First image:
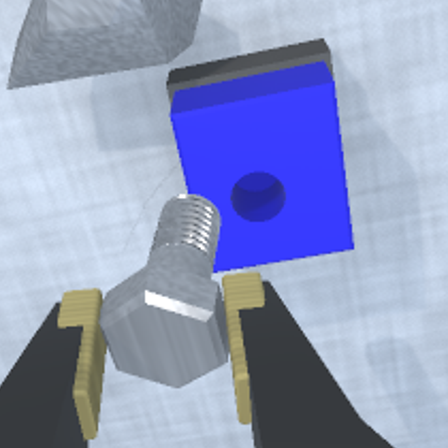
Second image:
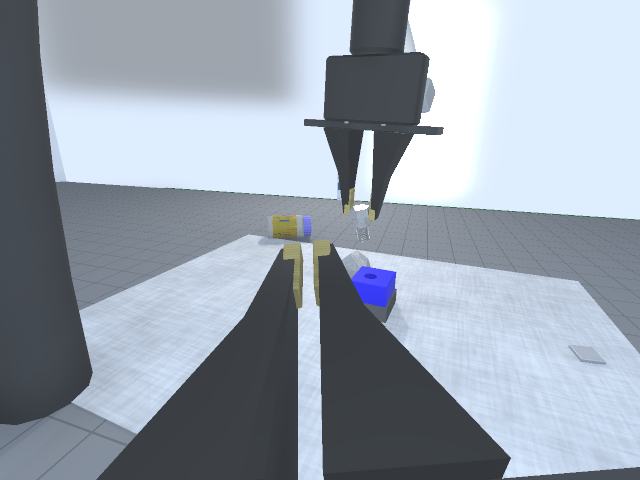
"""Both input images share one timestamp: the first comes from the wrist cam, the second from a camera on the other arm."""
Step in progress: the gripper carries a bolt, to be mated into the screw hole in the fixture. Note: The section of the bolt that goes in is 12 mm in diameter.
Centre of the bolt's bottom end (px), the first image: (190, 218)
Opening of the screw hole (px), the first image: (258, 197)
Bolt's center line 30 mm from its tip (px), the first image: (166, 325)
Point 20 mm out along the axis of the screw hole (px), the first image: (261, 235)
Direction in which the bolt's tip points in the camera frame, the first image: [0.13, -0.64, 0.76]
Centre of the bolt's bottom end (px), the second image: (363, 240)
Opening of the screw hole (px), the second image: (370, 276)
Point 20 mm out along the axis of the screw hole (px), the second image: (371, 257)
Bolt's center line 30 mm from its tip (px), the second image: (360, 212)
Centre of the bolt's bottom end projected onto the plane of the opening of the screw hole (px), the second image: (362, 269)
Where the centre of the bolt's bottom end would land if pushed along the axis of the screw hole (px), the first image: (196, 158)
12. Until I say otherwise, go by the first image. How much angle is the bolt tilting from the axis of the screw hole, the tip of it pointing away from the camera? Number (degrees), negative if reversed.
-10
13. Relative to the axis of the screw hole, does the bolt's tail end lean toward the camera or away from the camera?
Away
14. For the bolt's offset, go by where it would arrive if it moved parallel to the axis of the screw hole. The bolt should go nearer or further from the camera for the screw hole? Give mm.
Further, 10.0 mm.
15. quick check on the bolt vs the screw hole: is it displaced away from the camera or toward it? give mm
toward the camera, 10.0 mm
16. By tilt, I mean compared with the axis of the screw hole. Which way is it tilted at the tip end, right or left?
right
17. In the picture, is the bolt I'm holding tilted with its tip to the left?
No
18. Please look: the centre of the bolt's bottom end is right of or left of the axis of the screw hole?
Left
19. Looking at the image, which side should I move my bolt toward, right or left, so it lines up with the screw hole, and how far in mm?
Right, 14.2 mm
